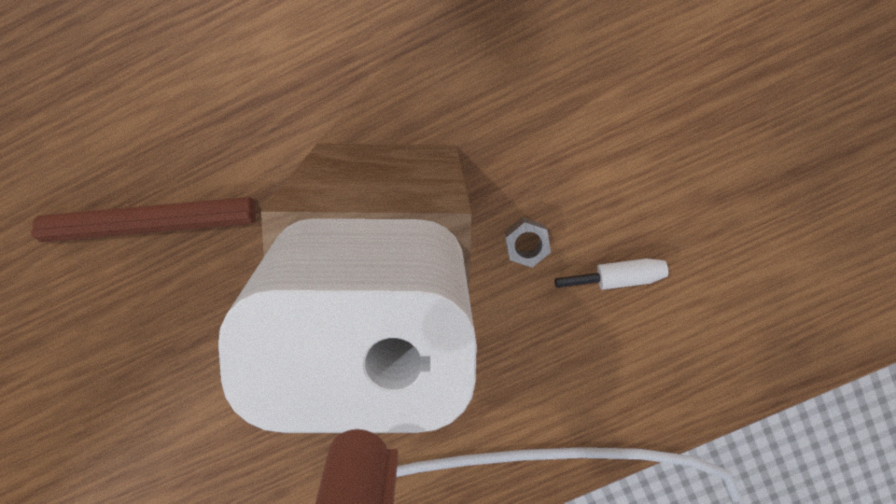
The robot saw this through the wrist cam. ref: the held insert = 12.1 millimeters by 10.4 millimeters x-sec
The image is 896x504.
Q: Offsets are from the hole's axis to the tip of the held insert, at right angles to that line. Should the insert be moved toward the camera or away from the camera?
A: toward the camera

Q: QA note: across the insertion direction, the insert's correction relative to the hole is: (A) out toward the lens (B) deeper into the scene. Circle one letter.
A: A

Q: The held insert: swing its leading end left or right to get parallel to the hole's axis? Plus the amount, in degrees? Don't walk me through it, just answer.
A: left, 1 degree

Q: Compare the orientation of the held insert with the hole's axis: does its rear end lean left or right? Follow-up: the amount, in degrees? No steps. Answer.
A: left, 1 degree

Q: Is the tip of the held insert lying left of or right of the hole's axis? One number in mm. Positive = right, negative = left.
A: -4.4

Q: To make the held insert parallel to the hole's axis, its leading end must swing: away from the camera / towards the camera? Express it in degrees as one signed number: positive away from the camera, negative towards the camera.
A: +1

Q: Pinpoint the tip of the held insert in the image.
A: [358, 453]

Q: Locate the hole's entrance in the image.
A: [393, 364]

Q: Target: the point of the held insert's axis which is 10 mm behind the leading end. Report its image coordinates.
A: [352, 488]

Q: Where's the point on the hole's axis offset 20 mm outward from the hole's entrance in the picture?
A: [388, 416]

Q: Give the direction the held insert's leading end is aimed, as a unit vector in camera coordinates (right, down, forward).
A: [-0.01, -0.32, 0.95]

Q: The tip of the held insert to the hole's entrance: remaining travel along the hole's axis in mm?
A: 17.8 mm

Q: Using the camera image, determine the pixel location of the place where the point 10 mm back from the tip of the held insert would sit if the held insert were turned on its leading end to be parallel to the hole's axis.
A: [353, 487]

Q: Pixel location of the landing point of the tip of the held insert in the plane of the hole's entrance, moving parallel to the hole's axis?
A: [366, 403]
